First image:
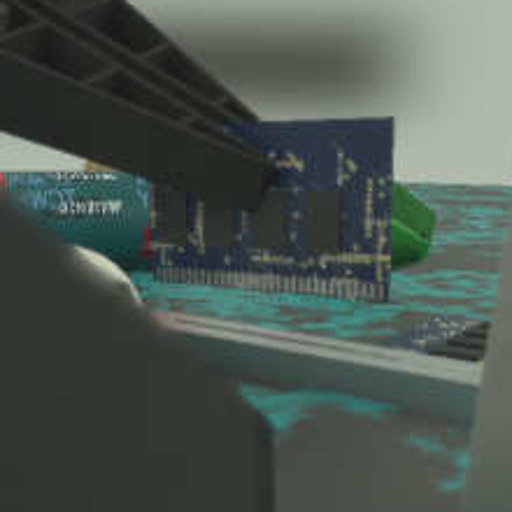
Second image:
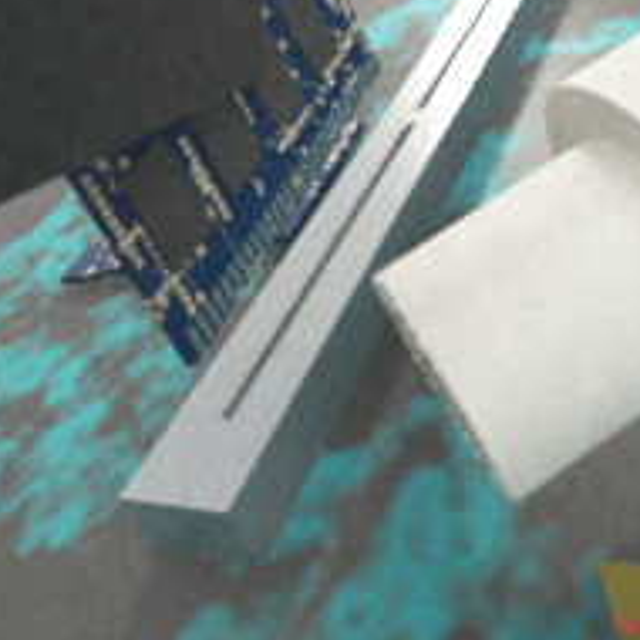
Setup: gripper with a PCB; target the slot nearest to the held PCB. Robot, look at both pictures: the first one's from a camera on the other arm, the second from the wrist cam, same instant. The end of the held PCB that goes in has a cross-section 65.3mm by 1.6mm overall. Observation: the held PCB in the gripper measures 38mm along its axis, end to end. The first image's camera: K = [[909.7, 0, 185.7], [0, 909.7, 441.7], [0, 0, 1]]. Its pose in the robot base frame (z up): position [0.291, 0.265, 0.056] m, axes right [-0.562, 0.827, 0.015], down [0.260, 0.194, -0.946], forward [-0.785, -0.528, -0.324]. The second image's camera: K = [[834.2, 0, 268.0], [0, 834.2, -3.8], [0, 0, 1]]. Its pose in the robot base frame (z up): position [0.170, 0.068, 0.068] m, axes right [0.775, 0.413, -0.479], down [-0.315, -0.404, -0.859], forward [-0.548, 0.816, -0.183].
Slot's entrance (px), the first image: [276, 338]
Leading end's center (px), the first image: [261, 290]
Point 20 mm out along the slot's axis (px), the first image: [280, 255]
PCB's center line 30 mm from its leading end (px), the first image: [259, 160]
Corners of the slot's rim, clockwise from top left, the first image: [173, 320], [178, 319], [398, 358], [394, 360]
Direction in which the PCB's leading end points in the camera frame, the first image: [0.04, 0.94, 0.34]
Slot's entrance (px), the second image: [336, 239]
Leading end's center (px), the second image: [305, 187]
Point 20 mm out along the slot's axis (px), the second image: [273, 130]
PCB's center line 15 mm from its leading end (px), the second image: [257, 101]
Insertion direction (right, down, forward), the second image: [0.48, 0.86, 0.18]
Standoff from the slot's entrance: 1.16 cm
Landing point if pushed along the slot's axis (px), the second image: [342, 252]
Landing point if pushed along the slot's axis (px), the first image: [259, 337]
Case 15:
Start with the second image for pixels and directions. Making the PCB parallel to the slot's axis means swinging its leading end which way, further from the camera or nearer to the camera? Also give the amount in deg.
Nearer, 3.4 degrees
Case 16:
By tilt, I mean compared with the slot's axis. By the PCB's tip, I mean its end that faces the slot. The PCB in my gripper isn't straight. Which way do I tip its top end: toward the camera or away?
Away from the camera.
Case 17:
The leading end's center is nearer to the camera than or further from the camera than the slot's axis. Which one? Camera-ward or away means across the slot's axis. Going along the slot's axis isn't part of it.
Nearer
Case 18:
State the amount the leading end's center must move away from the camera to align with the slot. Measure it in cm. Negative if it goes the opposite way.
0.43
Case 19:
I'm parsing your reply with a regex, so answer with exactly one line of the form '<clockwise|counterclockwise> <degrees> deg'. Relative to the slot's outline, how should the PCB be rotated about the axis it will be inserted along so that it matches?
clockwise 2.5 deg
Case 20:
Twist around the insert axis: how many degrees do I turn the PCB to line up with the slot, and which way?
2.5°, clockwise
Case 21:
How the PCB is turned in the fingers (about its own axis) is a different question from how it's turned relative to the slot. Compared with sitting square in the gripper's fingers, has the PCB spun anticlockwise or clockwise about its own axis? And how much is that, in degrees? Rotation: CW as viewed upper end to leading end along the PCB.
Clockwise, 0.6 degrees
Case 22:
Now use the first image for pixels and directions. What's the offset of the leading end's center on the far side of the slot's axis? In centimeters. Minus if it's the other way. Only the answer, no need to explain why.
-0.06
